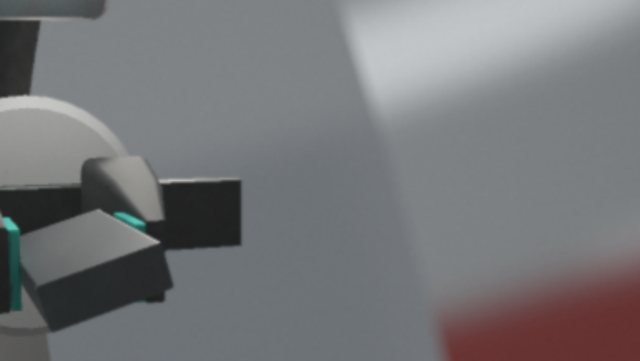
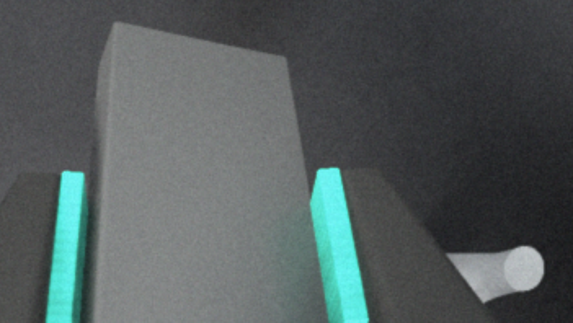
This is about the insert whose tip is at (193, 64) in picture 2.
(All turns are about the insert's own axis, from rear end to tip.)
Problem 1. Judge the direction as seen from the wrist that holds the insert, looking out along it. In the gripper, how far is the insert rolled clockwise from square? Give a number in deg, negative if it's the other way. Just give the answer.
16
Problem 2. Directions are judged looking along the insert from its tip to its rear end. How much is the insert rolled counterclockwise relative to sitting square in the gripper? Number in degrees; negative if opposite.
16
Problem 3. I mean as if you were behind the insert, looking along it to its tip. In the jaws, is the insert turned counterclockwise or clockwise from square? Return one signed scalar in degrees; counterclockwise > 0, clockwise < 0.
-16
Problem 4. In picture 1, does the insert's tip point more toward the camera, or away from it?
toward
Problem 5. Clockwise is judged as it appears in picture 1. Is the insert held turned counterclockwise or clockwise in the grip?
counterclockwise
